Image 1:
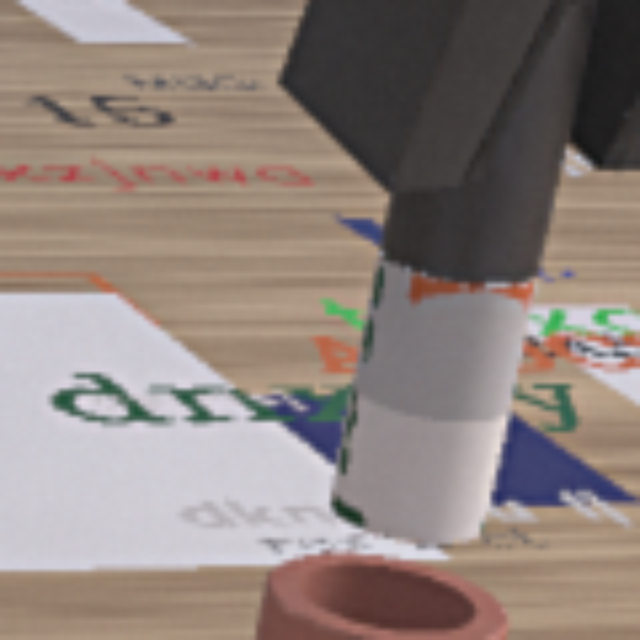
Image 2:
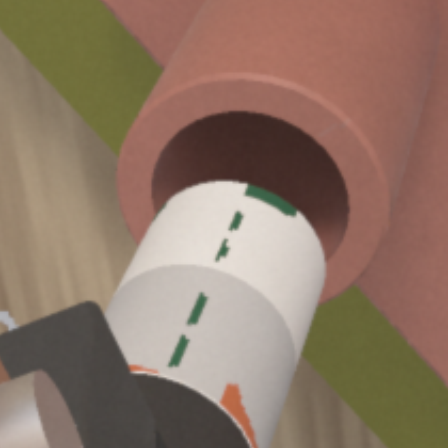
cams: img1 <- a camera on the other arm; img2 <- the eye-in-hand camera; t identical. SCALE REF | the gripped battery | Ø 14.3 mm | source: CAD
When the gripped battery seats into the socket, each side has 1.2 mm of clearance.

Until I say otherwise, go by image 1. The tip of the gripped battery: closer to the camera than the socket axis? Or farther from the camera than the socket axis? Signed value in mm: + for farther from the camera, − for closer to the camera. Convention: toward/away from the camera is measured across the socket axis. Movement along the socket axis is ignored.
-0.8

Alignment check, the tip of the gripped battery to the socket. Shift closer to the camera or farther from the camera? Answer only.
farther
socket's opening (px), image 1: [387, 597]
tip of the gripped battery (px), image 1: [405, 518]
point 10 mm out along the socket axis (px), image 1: [407, 498]
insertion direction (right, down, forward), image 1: [-0.09, 0.89, 0.44]
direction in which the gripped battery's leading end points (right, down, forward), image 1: [-0.09, 0.90, 0.44]
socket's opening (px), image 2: [248, 201]
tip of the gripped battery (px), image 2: [235, 259]
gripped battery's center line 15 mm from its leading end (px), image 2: [187, 371]
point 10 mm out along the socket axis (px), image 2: [220, 266]
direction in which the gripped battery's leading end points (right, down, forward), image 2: [0.30, -0.57, 0.76]
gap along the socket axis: 8.3 mm
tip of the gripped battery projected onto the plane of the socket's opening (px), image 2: [258, 205]
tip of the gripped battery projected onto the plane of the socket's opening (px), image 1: [388, 600]
